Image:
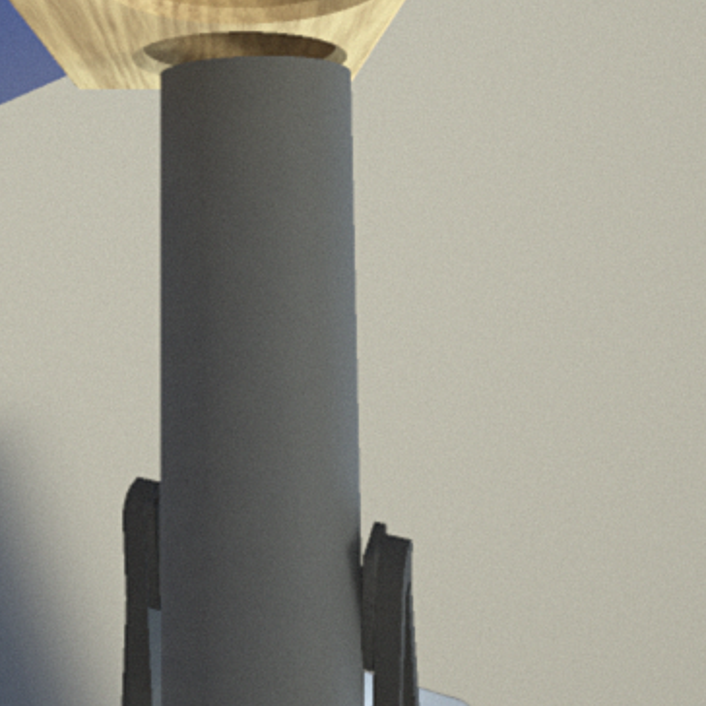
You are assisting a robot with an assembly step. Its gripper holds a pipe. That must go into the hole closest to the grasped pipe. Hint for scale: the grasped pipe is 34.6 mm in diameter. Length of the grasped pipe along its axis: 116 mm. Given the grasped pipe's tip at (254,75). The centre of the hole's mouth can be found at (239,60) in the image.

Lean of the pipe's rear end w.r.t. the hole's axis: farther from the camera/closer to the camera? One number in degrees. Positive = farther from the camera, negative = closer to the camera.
2

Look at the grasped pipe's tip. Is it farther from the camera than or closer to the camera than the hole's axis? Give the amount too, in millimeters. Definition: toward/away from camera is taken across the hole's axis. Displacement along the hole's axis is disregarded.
closer, 0.7 mm

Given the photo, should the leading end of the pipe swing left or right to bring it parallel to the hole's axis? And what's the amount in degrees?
0 deg

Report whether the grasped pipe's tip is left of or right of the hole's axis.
right

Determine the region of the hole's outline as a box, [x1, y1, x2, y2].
[143, 34, 336, 81]

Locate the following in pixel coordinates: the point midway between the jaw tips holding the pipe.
(262,512)

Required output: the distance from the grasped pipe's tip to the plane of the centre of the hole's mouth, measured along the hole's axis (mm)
3.0 mm

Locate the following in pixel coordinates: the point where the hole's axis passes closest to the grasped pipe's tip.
(239,76)

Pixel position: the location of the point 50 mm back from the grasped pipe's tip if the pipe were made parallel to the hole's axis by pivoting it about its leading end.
(257,355)

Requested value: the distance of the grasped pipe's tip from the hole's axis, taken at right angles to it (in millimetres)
2.9 mm
